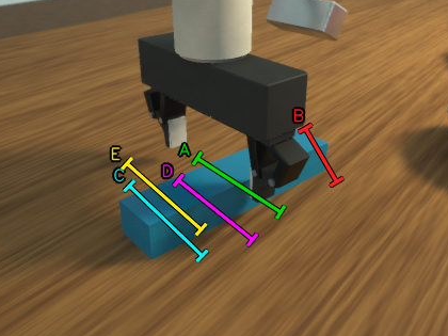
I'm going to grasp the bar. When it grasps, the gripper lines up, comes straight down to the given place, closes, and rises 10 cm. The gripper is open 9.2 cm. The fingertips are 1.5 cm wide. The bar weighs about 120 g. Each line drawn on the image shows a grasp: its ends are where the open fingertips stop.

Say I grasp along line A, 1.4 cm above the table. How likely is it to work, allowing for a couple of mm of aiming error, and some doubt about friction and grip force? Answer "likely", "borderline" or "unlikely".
likely
